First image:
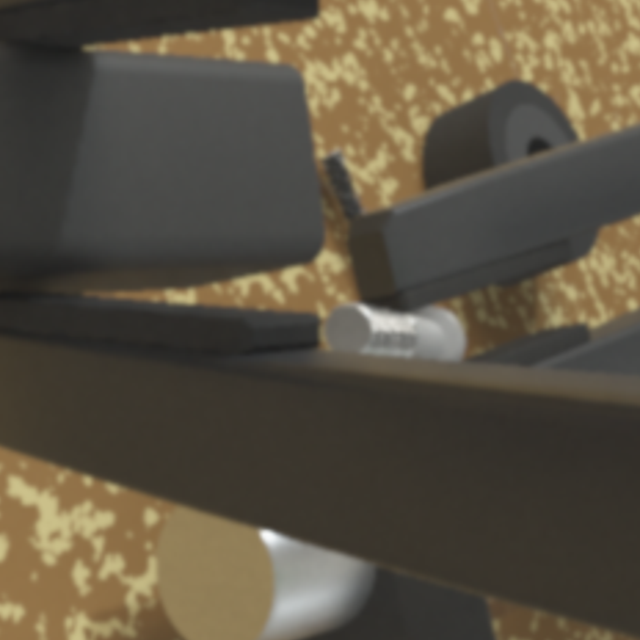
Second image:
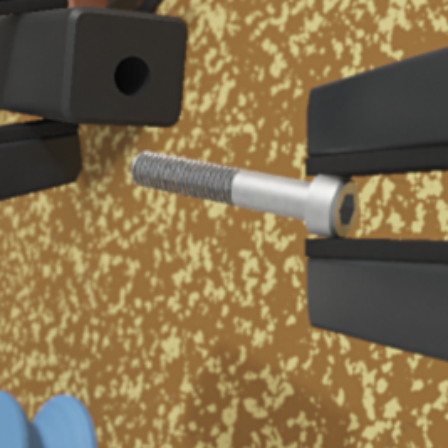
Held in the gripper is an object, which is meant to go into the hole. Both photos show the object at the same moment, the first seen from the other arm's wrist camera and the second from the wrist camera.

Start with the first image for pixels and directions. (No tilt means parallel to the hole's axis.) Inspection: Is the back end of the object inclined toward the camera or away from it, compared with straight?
The back end is inclined 25° away from the camera.
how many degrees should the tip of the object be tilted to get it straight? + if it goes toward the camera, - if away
-25°
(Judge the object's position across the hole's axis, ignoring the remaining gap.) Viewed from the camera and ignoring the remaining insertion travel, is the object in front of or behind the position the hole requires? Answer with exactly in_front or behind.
in_front
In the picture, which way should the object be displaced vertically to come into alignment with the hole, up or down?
Up
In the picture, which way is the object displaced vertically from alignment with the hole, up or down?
Down
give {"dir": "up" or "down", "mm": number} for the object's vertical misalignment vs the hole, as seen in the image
{"dir": "down", "mm": 9.8}
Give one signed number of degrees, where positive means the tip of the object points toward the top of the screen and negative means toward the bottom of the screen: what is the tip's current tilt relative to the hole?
6
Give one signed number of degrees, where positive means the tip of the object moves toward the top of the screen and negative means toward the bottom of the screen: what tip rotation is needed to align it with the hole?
-6
